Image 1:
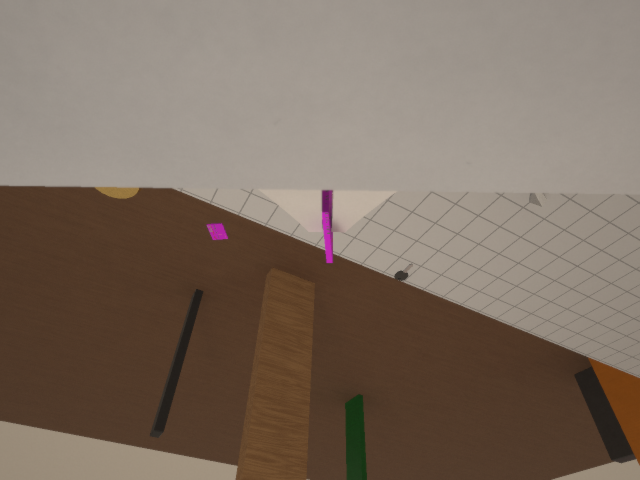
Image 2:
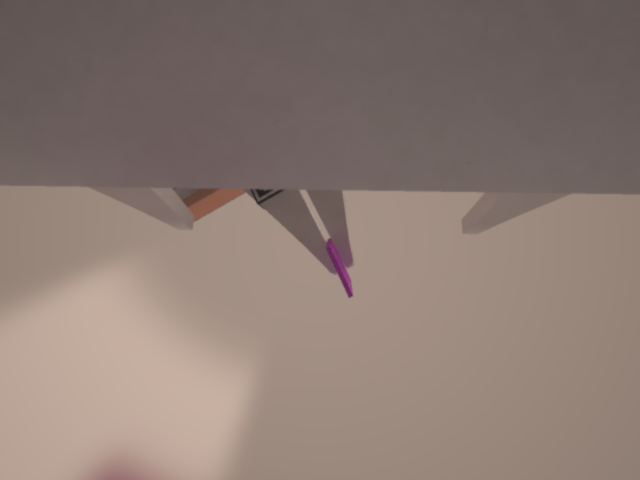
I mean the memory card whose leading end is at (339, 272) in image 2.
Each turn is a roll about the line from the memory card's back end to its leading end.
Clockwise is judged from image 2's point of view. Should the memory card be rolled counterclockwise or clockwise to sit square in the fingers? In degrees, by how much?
4° counterclockwise
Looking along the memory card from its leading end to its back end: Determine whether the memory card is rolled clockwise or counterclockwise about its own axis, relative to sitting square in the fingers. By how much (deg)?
4° clockwise
